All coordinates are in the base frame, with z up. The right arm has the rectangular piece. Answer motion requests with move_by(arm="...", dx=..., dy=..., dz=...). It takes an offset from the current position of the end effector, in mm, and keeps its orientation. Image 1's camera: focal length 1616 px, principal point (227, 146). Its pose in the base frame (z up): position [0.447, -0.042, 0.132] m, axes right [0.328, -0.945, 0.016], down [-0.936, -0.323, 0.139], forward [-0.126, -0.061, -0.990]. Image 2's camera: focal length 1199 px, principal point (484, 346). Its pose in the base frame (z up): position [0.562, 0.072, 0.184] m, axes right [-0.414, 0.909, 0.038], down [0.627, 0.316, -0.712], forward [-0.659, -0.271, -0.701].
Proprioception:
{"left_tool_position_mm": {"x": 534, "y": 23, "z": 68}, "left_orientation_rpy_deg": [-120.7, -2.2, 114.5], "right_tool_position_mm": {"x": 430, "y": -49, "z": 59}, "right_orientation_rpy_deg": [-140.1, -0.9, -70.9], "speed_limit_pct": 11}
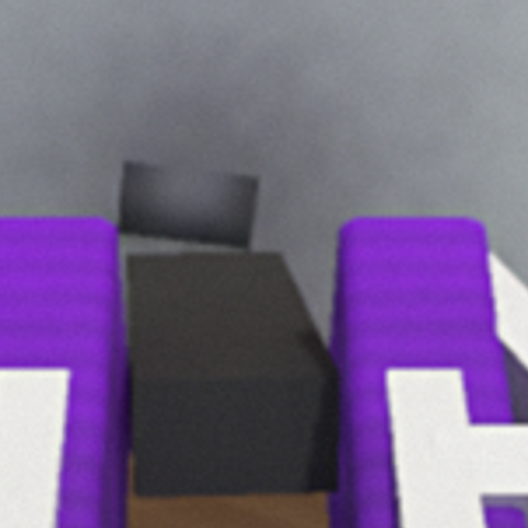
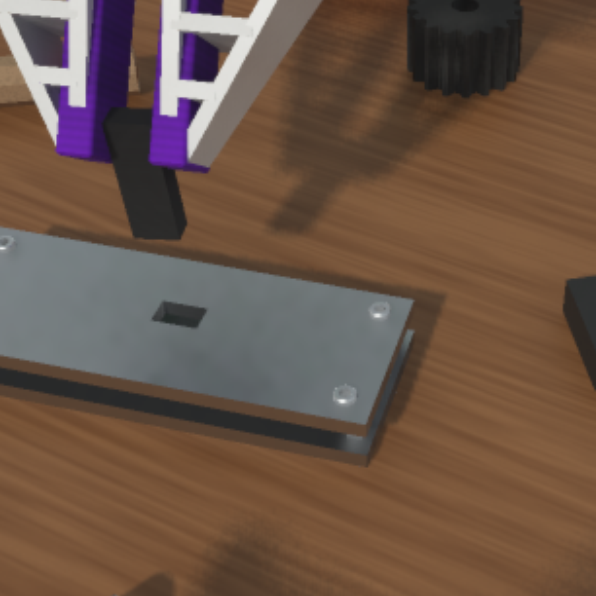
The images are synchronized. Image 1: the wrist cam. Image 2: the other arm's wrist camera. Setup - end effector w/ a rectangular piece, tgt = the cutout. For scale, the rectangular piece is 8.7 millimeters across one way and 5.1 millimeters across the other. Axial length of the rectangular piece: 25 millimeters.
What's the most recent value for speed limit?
11%

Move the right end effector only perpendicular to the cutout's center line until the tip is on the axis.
move_by(arm="right", dx=1, dy=2, dz=0)
